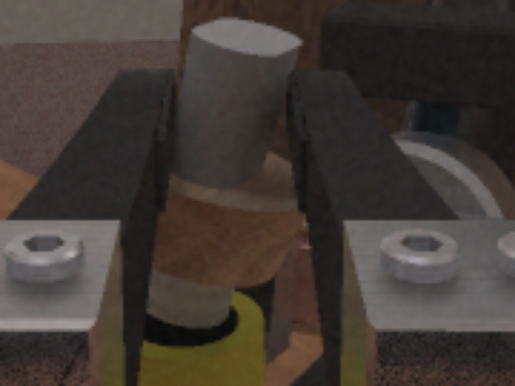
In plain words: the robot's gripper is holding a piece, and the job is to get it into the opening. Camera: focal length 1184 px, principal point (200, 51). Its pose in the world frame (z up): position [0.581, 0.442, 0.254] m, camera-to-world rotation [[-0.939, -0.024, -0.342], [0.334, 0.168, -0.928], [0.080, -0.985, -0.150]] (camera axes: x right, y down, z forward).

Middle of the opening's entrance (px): (182, 319)
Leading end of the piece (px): (180, 304)
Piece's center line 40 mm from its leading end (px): (246, 45)
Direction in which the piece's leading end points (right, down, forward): [-0.23, 0.95, 0.23]
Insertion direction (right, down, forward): [0.01, 0.96, 0.26]
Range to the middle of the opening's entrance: 17.8 cm
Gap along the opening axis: 2.1 mm
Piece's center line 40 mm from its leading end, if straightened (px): (175, 40)
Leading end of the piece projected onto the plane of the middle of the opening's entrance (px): (180, 317)
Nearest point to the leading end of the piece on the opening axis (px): (182, 306)
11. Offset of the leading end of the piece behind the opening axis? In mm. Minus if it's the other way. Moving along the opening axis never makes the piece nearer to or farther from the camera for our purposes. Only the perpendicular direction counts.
0.5
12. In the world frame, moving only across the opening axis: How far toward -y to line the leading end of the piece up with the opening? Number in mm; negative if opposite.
-0.6
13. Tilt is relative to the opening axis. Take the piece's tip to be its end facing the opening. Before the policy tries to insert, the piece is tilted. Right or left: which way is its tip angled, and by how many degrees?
Left, 14.1 degrees
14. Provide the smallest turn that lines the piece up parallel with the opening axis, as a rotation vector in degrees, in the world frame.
[3, 14, -1]
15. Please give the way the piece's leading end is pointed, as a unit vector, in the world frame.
[0.12, -0.13, -0.98]
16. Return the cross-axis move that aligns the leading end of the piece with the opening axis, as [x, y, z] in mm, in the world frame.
[-0.1, 0.6, 0.0]
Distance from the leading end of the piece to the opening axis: 0.6 mm
